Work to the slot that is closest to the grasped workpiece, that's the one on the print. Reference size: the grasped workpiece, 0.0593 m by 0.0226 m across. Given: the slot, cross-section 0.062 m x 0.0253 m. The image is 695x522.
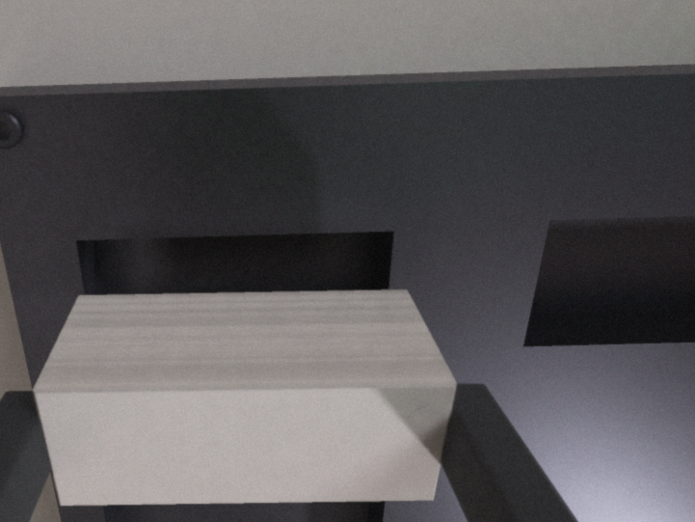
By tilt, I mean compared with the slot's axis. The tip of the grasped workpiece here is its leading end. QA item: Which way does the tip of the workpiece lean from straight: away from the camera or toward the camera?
The tip leans 3° toward the camera.
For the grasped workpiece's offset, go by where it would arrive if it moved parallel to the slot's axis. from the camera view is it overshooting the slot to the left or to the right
to the right
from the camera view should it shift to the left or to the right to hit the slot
to the left
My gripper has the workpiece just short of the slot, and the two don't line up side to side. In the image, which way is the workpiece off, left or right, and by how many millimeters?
Right, 1.3 mm
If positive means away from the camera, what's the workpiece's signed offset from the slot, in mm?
+5.0 mm
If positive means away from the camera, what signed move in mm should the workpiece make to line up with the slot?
-5.0 mm
